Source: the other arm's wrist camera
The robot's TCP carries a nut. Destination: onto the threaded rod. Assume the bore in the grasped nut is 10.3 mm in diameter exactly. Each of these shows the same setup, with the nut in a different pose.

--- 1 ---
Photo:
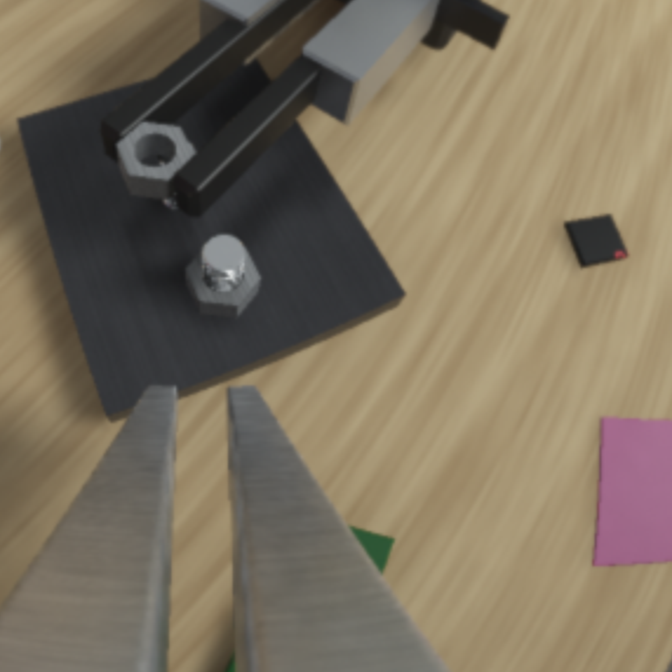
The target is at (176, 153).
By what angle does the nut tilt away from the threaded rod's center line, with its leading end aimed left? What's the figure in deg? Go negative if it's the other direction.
2
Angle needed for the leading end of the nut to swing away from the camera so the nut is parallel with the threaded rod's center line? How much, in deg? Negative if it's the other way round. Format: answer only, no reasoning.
1
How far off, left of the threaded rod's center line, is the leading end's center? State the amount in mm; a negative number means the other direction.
6

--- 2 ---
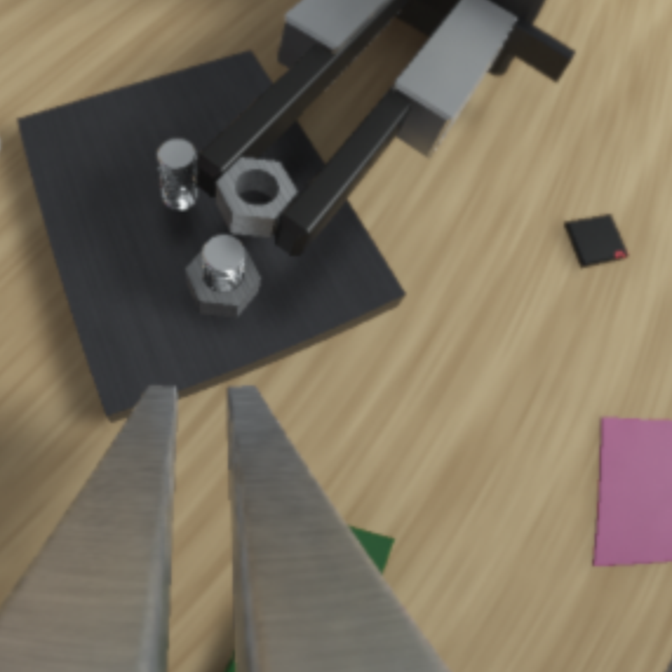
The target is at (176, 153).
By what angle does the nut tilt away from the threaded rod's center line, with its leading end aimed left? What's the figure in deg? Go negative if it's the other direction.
1
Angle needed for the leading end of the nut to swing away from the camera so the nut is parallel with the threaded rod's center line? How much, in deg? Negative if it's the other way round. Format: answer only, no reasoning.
2
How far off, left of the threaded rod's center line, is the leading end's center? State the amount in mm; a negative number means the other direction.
-19

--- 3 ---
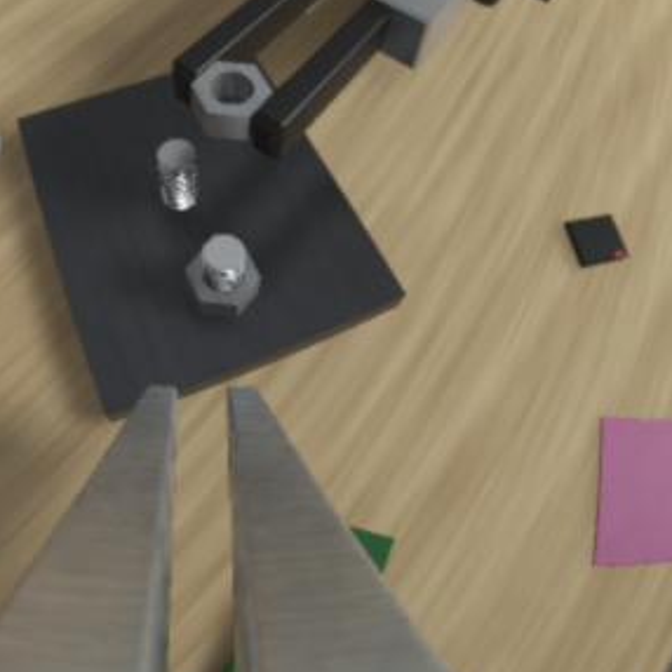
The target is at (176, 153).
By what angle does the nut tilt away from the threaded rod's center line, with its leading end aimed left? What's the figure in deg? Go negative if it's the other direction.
0
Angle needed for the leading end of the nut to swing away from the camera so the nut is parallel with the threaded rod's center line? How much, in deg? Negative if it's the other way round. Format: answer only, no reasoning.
0
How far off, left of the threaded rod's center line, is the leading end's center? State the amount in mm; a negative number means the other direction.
-13

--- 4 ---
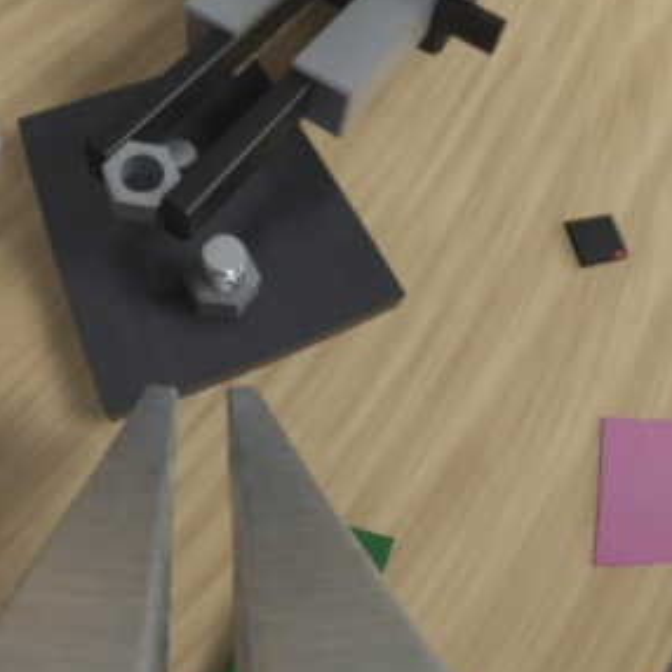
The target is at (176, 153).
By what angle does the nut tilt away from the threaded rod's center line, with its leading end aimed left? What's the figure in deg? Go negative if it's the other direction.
6
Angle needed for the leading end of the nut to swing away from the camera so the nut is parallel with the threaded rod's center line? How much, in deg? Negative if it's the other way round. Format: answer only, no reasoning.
-6
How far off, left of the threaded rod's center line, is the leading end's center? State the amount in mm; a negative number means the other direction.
10

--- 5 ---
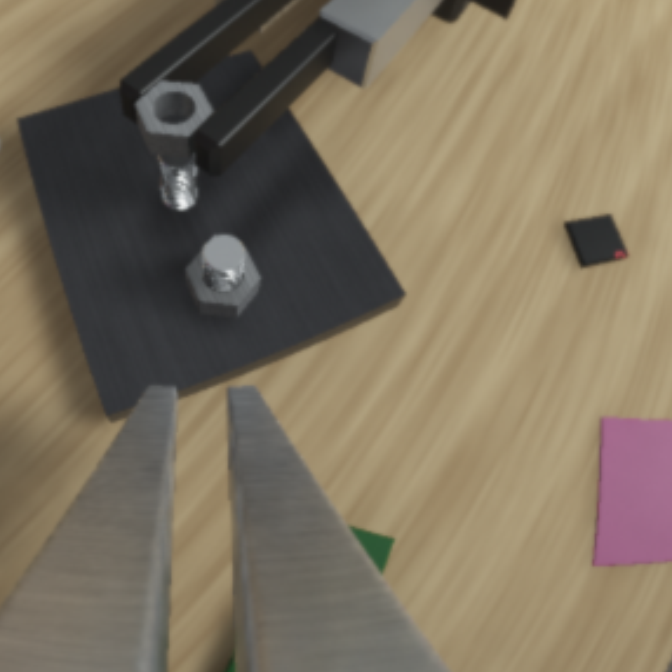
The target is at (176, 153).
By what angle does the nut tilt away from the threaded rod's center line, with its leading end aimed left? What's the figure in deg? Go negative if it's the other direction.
0
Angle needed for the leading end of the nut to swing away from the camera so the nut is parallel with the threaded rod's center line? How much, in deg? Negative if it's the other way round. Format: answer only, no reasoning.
0
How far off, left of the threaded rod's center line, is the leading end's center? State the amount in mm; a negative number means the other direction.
0

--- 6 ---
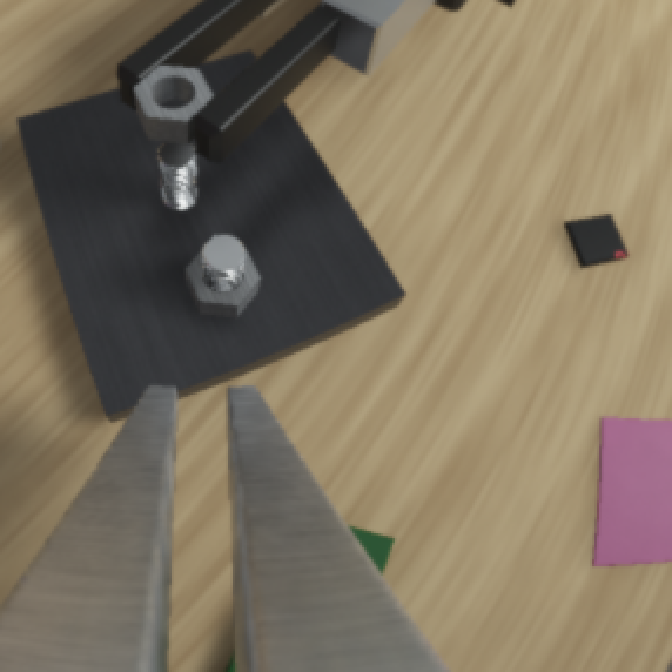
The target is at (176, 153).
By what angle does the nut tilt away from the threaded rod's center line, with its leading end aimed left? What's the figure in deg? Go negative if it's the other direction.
0
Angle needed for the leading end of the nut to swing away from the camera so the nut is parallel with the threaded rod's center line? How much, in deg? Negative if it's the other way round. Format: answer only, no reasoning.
0
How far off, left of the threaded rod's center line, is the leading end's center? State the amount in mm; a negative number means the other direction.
0

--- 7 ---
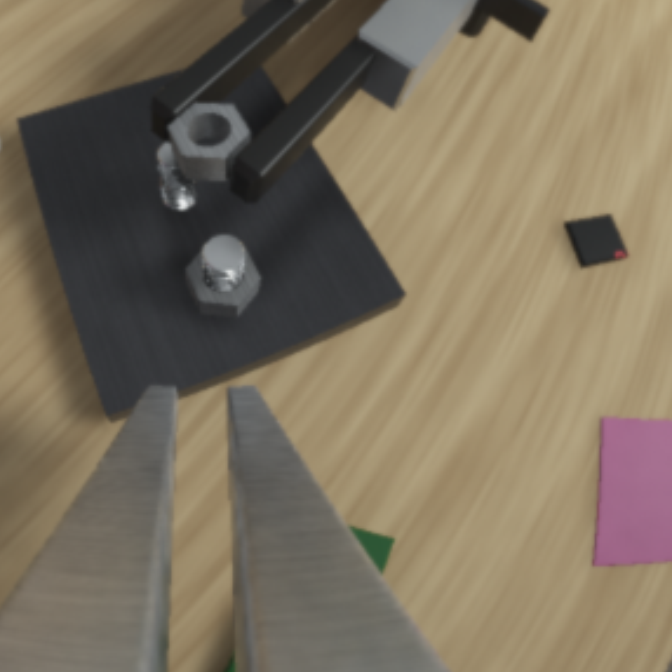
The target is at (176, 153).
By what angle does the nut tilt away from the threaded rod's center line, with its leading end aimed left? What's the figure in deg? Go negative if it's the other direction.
-3
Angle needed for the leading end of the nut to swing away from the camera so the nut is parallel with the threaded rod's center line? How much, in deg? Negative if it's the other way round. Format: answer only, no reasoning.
3
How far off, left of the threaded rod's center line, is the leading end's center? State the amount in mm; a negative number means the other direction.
-8

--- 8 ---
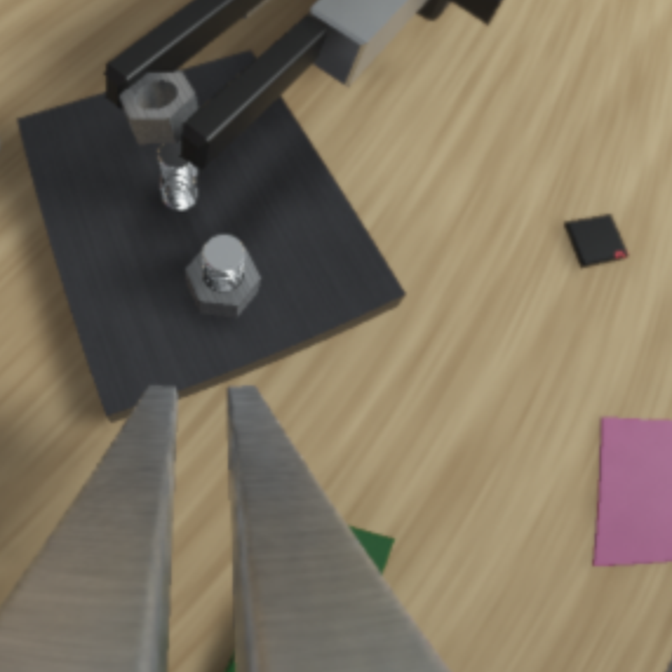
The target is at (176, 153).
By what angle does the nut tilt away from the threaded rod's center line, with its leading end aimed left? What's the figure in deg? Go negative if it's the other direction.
-9
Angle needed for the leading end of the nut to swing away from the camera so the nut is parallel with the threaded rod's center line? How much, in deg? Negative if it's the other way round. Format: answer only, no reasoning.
8
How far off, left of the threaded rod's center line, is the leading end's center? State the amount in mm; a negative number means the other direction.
3
